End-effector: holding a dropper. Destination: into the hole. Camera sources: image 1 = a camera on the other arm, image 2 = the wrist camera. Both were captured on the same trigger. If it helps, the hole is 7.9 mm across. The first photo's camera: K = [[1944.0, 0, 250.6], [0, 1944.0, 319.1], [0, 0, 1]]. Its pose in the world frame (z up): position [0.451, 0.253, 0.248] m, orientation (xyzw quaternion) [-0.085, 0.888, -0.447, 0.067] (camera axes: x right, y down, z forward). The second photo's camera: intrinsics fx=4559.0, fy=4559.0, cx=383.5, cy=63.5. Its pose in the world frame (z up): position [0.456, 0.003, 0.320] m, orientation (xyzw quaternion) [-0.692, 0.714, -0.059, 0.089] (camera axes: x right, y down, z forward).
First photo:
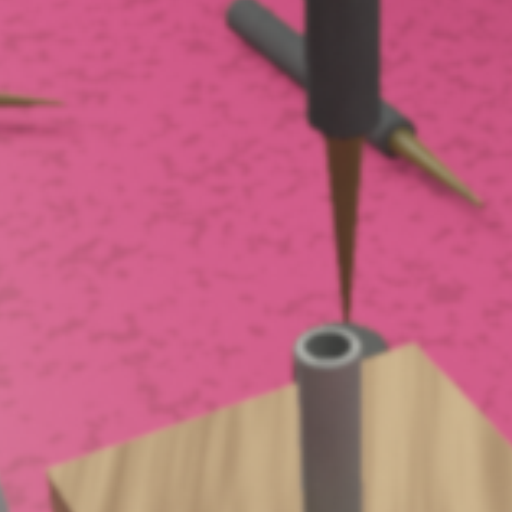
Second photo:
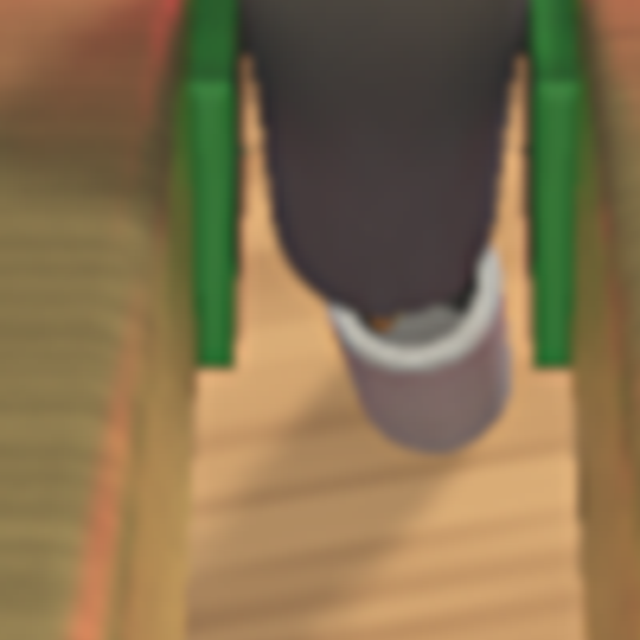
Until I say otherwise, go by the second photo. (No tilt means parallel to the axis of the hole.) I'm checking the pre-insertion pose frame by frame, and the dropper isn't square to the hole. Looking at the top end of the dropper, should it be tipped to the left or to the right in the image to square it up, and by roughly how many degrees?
To the left, about 3°
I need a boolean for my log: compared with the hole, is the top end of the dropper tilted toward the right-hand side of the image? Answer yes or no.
yes
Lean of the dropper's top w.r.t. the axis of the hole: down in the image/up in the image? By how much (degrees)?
0 degrees
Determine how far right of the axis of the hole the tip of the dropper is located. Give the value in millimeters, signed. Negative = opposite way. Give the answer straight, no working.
-1.3
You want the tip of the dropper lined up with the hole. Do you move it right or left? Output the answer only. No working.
Right
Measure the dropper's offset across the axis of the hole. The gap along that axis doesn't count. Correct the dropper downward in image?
No
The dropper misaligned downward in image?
Yes
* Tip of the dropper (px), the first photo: [346, 320]
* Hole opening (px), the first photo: [328, 345]
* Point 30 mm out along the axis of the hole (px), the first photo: [323, 185]
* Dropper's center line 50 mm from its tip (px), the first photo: [342, 26]
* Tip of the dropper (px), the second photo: [383, 322]
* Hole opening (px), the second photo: [411, 281]
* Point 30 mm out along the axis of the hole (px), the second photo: [387, 186]
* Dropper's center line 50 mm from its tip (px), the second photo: [383, 146]
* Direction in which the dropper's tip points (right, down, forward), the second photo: [0.00, 0.21, 0.98]
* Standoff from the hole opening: 6.3 mm
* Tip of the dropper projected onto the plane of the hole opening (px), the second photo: [388, 338]
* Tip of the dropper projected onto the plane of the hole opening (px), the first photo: [347, 352]
